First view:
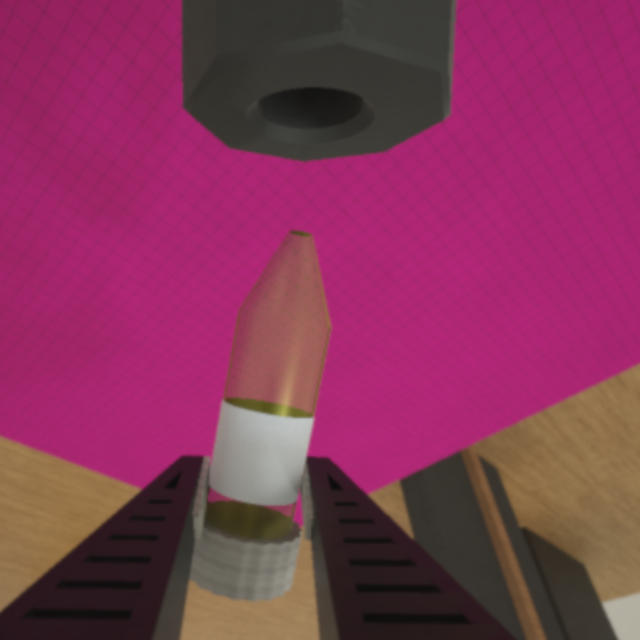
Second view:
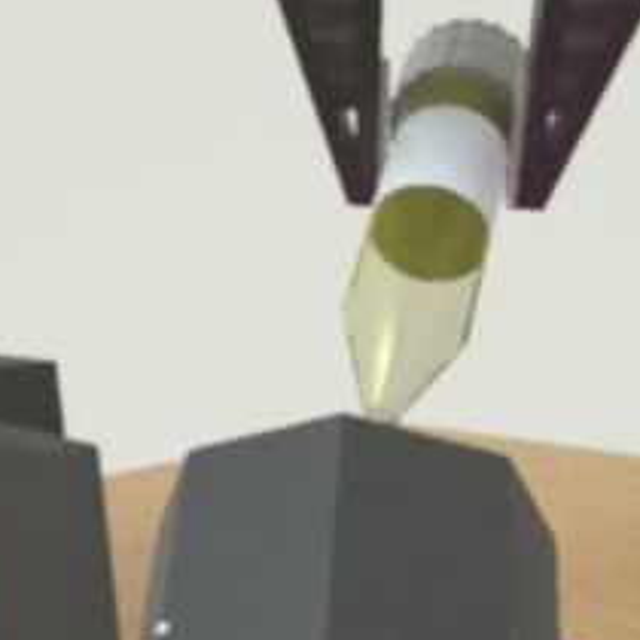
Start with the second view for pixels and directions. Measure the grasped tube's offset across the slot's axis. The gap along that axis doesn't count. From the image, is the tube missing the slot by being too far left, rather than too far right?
No

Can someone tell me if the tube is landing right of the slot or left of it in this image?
It's landing right of it.

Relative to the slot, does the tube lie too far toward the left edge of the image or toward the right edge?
It lies too far toward the right edge.

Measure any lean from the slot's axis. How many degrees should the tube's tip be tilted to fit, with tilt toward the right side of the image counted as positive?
9.7°

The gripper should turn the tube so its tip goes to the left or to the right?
So the tip goes to the right.

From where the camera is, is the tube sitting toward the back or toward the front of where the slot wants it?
back
